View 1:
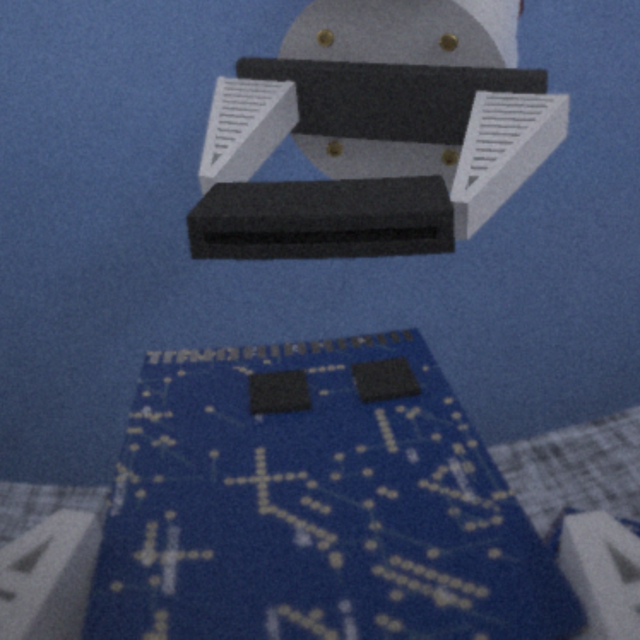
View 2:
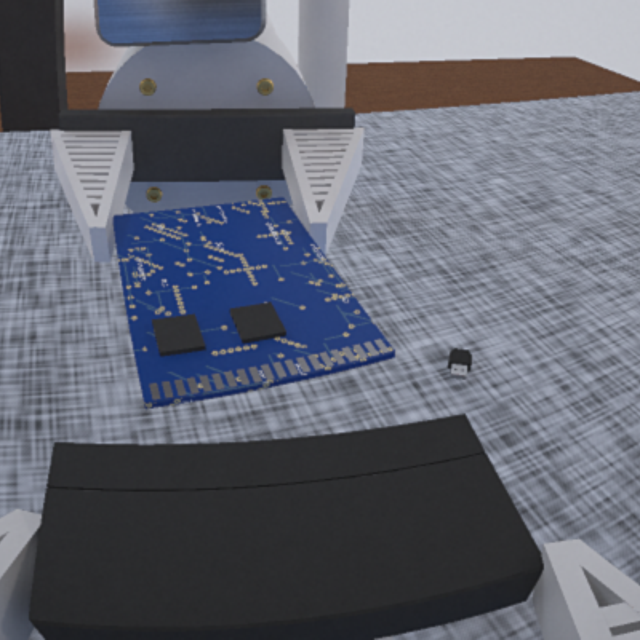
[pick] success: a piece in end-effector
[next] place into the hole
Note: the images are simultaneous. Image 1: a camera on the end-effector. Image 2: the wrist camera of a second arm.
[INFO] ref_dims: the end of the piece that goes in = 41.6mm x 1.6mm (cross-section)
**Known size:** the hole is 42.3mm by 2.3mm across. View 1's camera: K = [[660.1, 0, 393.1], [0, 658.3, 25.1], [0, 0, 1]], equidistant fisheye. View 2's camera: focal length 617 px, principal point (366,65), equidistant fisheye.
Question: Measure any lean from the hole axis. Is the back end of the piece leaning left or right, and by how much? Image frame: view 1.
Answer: Right, 10°
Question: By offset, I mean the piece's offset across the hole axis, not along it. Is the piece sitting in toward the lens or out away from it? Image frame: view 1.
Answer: out
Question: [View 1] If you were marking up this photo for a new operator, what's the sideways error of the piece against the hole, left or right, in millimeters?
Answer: Left, 1.0 mm
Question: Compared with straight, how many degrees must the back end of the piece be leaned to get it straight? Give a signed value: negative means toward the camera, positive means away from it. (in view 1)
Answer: +4°
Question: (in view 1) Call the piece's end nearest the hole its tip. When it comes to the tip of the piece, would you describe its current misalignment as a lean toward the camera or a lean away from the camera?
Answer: Away
